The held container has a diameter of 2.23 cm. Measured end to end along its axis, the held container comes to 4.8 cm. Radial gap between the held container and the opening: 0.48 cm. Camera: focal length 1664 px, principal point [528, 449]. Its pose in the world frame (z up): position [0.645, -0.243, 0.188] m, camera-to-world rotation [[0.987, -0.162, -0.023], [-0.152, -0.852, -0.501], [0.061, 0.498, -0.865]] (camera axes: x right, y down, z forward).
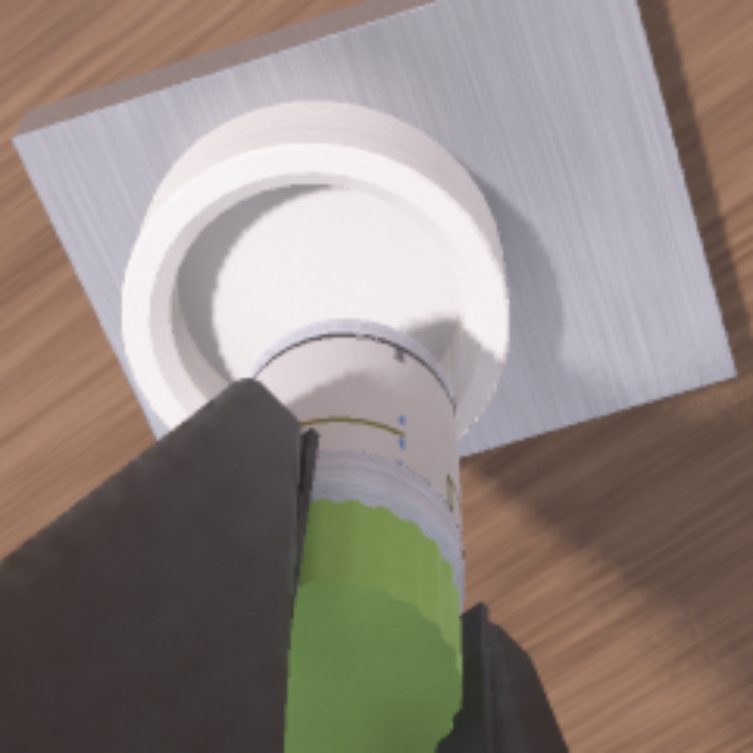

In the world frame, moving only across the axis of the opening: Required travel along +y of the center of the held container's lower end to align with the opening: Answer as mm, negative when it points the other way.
5

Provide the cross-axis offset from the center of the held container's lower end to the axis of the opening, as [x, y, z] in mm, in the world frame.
[-2.9, 4.7, 0.0]

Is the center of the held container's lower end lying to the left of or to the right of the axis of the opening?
right

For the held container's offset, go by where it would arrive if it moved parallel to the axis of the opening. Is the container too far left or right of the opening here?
right

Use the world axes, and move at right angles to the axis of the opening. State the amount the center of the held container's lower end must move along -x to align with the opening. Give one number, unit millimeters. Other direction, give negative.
3

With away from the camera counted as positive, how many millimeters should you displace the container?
-4 mm

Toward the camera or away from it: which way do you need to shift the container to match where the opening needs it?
Toward

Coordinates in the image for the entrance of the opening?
[317, 329]

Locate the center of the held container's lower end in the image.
[349, 406]

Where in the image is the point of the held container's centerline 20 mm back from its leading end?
[342, 507]

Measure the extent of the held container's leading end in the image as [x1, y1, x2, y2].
[261, 327, 436, 480]

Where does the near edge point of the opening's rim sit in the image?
[328, 191]

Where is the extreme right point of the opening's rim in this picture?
[463, 343]

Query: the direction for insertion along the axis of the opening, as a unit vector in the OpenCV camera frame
[-0.06, -0.50, 0.87]

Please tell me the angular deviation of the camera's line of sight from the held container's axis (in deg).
28°

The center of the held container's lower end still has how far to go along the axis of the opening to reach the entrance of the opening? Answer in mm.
10 mm

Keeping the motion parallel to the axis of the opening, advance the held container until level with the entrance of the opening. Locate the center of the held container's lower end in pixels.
[352, 363]
